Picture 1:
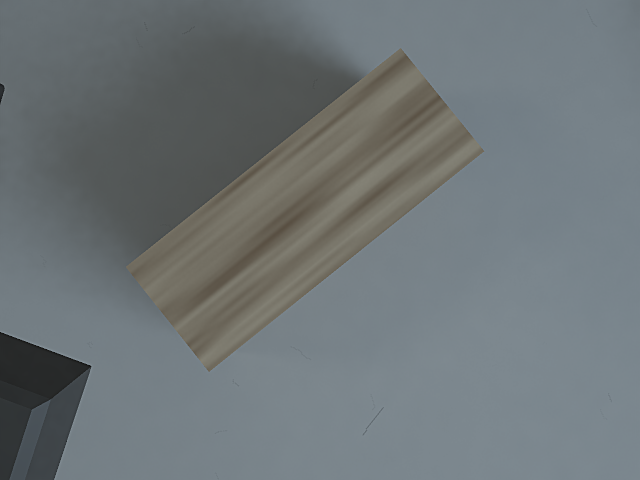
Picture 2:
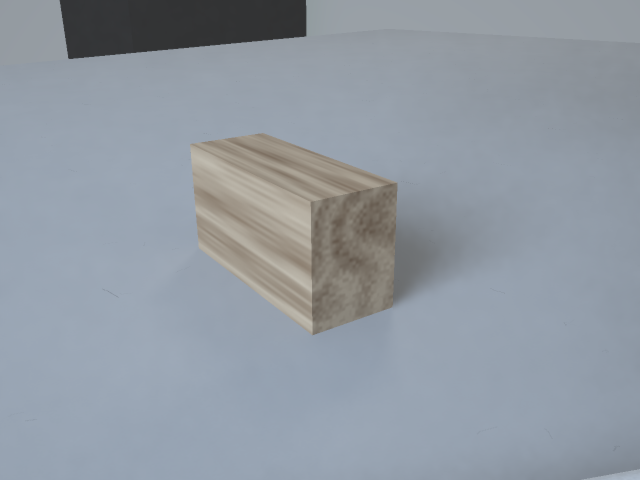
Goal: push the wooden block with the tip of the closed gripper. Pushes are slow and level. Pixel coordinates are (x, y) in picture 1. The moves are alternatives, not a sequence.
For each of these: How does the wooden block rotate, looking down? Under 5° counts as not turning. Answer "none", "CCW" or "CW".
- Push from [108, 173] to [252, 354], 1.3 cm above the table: CCW
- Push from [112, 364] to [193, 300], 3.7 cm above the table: none
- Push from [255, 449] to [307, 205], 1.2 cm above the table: CW
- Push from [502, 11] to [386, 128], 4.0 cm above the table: none
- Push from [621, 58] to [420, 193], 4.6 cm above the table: CW
